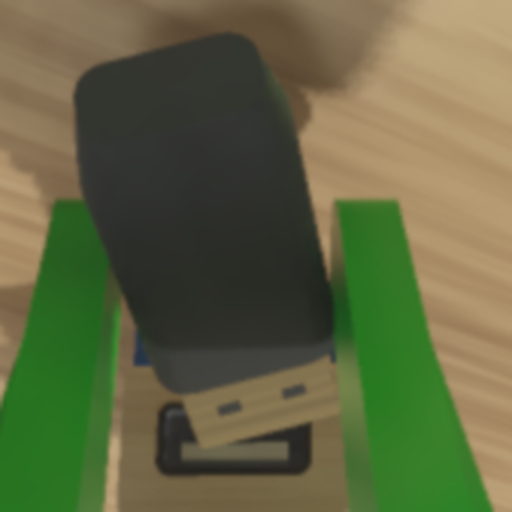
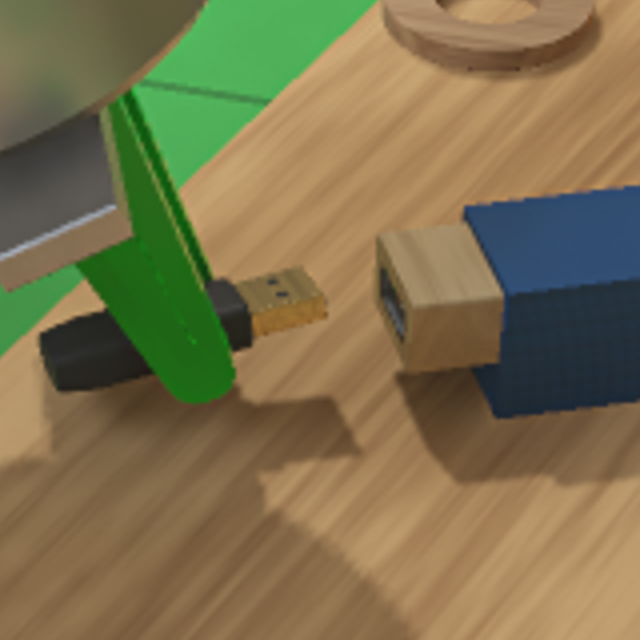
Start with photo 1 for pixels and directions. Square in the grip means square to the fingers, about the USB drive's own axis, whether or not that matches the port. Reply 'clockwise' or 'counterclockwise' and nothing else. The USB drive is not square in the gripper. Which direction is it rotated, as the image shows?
counterclockwise
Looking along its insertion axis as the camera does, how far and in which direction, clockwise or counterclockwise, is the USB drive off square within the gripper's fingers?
It's 11° counterclockwise off square in the fingers.
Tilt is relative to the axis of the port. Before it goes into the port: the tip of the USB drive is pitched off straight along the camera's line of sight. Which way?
Toward the lens
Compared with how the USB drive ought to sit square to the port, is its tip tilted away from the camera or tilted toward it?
Toward it
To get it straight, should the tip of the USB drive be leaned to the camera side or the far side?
Lean it 8° to the far side.
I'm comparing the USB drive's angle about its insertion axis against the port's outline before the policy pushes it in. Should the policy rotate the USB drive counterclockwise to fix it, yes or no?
No.
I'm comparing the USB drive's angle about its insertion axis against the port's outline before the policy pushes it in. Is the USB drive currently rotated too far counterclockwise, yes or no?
Yes.
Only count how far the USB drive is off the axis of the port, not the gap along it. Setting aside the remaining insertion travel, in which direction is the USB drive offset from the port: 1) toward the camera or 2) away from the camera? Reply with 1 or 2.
1
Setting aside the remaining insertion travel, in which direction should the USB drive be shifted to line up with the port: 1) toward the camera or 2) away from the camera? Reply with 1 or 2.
2
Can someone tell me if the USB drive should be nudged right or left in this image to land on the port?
It should be nudged left.
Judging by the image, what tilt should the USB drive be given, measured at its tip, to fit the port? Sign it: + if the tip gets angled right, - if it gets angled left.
-2°
